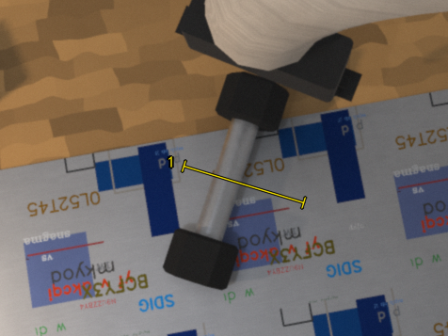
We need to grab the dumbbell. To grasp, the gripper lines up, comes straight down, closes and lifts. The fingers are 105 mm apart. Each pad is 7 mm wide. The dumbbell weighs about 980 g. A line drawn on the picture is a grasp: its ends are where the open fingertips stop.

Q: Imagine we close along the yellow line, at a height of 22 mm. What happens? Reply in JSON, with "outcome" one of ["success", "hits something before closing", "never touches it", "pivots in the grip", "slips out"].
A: {"outcome": "success"}
